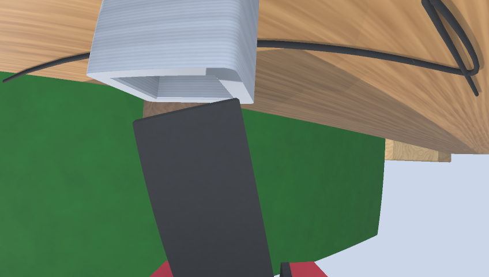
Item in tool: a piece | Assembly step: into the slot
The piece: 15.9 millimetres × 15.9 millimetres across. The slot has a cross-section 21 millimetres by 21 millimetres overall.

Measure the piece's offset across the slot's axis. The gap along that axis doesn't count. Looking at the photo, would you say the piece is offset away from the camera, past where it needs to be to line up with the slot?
No
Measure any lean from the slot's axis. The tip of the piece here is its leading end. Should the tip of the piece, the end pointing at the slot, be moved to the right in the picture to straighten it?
Yes
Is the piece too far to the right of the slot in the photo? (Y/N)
Y
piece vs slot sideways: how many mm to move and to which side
3.1 mm, left
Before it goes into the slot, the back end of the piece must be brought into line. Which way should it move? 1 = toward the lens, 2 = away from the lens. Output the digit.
1
